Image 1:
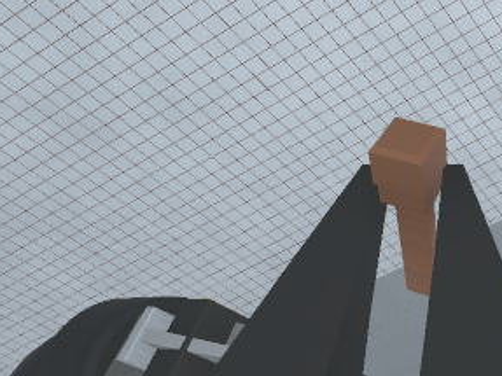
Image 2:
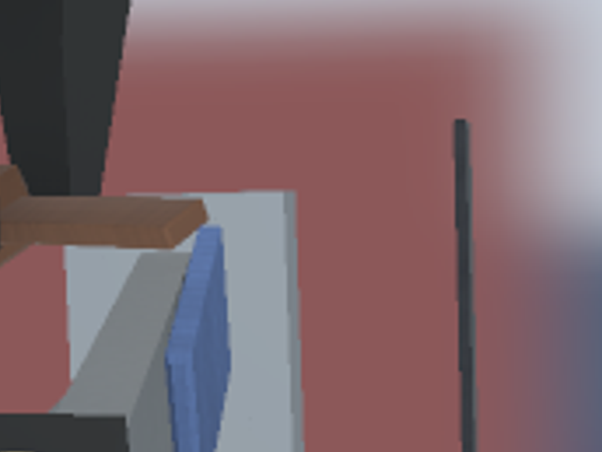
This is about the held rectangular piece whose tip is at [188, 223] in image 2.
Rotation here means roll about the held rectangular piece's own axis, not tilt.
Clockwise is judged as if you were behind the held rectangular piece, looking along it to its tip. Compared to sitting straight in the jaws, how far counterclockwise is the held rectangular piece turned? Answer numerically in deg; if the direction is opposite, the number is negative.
-20
